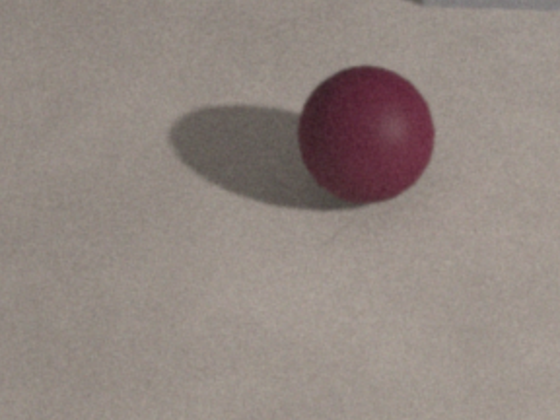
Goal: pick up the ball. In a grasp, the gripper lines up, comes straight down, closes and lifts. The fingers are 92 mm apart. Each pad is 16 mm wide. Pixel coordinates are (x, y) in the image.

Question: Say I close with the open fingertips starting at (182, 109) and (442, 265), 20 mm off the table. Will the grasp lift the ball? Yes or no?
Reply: No
